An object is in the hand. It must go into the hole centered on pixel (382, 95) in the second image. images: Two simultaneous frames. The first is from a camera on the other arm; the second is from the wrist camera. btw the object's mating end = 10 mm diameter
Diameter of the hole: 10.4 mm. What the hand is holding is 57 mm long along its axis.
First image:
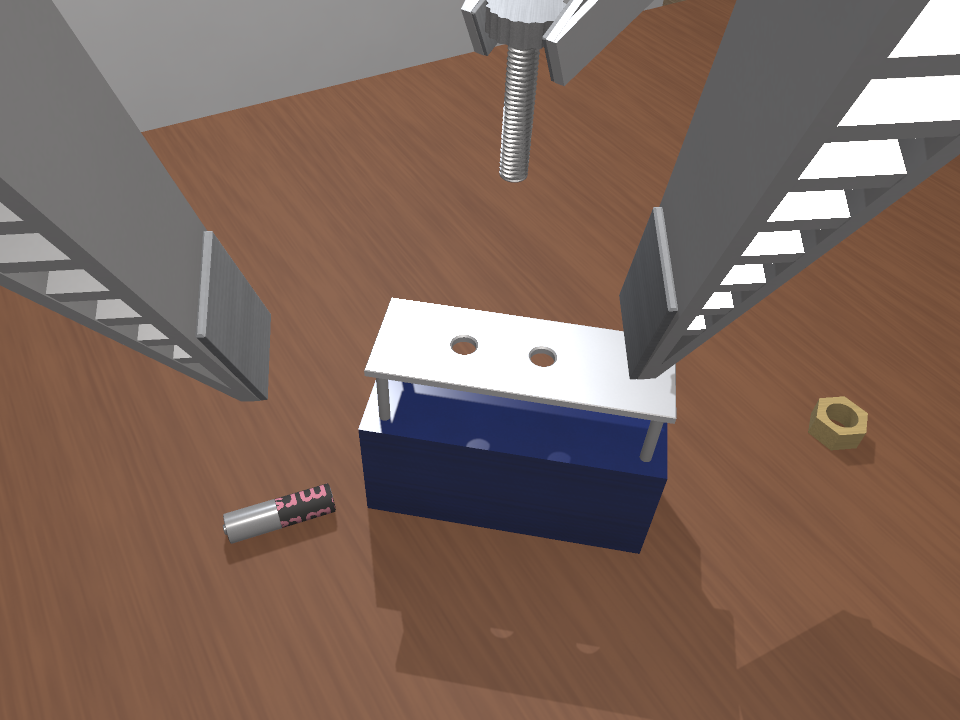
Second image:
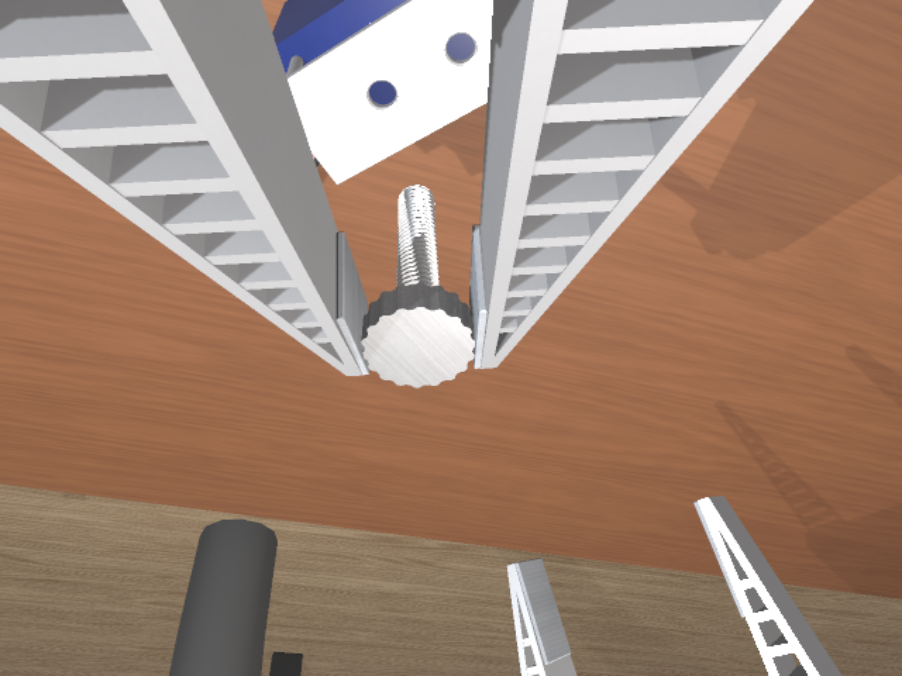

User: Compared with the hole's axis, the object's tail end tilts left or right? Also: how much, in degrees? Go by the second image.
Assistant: 0°
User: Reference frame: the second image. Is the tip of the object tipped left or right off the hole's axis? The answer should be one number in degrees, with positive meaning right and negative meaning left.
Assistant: 0
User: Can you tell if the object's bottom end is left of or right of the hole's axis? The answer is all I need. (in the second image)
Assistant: Right
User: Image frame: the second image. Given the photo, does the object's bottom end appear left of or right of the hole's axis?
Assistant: Right
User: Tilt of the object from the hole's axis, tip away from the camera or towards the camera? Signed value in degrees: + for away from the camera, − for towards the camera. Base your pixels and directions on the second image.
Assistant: 0
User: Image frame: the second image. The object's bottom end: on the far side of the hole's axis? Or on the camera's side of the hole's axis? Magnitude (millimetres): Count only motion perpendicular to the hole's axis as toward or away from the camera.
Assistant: Camera's side, 9 mm
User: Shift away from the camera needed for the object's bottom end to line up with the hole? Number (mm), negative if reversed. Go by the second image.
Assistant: +9
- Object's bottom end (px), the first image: (513, 175)
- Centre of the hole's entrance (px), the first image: (464, 344)
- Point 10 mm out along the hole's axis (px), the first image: (464, 327)
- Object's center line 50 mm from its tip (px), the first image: (525, 29)
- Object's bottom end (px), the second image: (416, 200)
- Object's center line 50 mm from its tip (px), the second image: (418, 326)
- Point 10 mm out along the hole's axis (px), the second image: (381, 107)
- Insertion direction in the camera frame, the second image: [-0.05, -0.70, 0.71]
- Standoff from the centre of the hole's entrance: 85 mm
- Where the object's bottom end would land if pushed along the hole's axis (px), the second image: (414, 72)
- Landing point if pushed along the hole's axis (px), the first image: (499, 347)
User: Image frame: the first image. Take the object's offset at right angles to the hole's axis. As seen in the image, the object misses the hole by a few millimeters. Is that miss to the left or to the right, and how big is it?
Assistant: To the right, 15 mm
